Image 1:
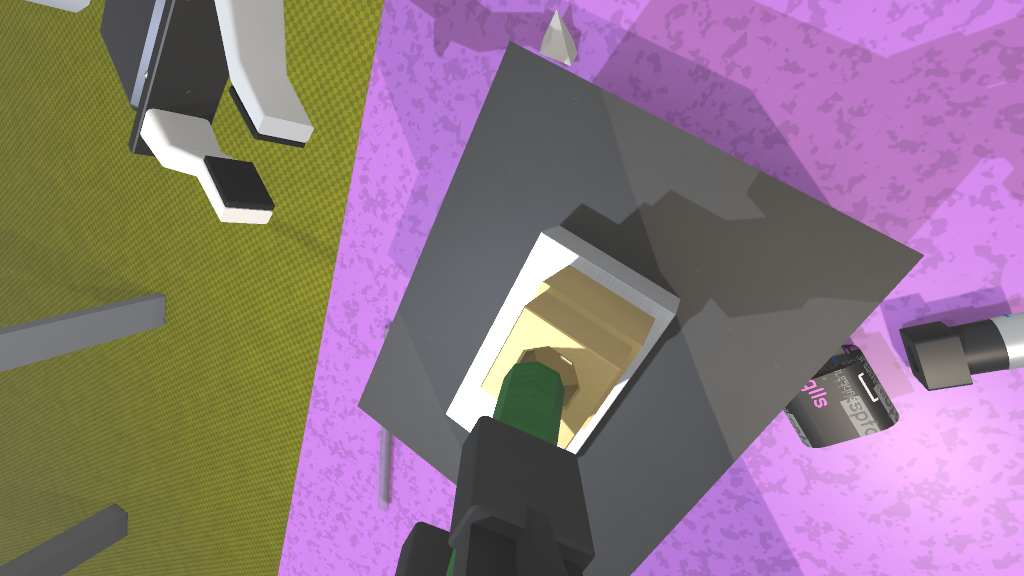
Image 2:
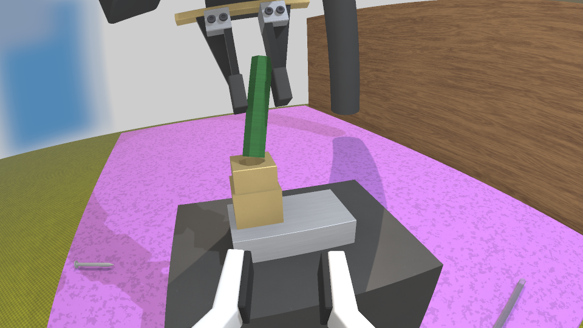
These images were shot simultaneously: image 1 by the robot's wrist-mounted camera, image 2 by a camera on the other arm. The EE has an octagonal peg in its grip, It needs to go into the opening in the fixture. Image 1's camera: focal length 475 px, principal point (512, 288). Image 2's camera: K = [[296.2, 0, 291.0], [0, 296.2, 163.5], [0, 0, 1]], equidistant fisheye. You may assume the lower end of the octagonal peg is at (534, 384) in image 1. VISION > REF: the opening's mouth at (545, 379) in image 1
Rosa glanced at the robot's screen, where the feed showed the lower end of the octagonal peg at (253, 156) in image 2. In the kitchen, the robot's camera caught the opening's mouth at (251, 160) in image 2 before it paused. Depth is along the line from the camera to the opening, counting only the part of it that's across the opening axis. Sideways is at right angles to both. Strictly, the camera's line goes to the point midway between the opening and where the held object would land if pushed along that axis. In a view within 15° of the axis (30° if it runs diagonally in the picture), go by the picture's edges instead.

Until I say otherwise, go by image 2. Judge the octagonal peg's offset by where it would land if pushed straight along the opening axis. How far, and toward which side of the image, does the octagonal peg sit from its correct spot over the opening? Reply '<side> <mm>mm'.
right 1.2mm
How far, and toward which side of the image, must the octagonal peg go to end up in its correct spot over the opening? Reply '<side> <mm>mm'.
left 1.2mm
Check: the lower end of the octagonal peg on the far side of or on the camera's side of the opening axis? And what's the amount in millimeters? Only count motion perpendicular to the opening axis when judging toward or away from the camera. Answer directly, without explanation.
1.4 mm to the camera's side
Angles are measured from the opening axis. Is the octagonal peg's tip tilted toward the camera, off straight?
Yes.
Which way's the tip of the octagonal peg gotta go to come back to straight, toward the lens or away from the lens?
Away
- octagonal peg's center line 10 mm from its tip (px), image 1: (527, 414)
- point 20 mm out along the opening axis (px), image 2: (249, 131)
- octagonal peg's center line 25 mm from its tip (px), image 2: (256, 119)
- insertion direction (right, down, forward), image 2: [0.03, 0.92, 0.38]
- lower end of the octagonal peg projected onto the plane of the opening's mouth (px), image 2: (253, 161)
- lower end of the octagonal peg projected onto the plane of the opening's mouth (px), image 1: (538, 379)
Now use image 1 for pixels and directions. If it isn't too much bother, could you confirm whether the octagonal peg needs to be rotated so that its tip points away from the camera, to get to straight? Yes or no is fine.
Yes
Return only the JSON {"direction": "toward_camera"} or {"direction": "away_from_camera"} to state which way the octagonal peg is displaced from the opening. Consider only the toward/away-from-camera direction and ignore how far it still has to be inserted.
{"direction": "away_from_camera"}
